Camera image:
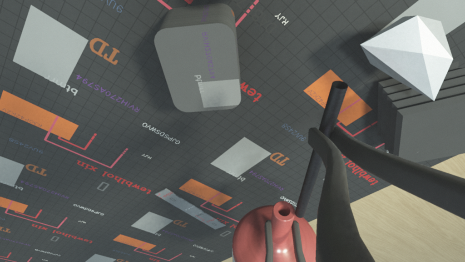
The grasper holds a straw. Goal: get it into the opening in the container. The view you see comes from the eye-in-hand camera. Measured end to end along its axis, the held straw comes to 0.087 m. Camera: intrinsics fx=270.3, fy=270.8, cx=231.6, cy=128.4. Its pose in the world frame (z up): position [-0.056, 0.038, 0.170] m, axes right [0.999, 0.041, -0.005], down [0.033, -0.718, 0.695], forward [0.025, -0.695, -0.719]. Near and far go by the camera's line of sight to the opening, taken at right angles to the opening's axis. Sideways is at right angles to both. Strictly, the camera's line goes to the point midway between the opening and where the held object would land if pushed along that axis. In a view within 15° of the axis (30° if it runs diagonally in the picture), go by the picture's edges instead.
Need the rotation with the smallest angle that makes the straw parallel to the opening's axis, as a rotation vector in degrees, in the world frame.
[2, 0, 0]
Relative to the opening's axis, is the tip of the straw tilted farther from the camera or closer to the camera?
closer
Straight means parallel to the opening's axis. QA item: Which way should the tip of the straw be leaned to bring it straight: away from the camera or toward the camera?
The tip should be leaned 2.0° away from the camera.
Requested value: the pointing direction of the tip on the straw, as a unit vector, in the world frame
[0.04, -1.00, 0.03]
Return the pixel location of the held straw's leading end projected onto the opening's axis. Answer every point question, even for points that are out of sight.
(284, 209)
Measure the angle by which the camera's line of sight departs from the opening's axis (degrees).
30.5°
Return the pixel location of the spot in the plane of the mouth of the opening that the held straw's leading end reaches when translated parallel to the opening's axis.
(299, 214)
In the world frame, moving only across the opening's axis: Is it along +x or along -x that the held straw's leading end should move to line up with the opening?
-x
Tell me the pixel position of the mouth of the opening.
(284, 210)
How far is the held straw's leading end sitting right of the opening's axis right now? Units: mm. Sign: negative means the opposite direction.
9
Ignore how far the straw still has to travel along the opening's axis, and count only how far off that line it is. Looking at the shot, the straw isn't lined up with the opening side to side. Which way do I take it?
Left
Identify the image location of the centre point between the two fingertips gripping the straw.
(322, 134)
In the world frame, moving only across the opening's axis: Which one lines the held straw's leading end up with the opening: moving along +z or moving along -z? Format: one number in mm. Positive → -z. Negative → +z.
2
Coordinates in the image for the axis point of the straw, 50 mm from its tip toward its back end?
(318, 155)
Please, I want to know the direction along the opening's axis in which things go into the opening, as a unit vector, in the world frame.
[0.05, -1.00, 0.00]
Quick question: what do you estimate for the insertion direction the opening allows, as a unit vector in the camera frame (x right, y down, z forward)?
[0.01, 0.72, 0.70]
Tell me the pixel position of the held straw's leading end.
(299, 213)
